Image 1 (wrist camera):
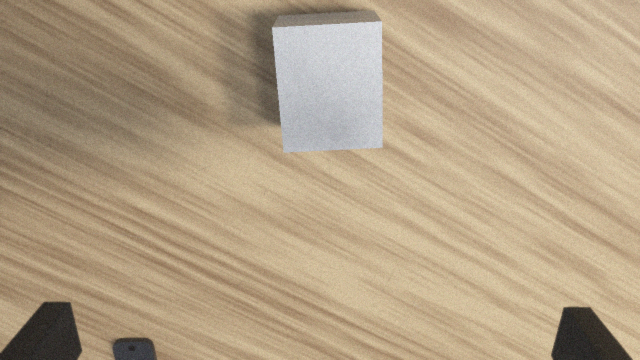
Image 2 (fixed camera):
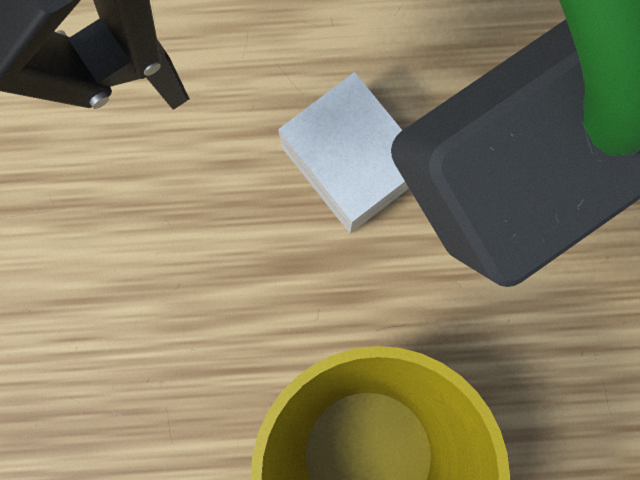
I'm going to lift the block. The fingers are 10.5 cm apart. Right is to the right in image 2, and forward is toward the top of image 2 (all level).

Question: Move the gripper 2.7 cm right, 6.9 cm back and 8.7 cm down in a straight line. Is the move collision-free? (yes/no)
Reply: yes
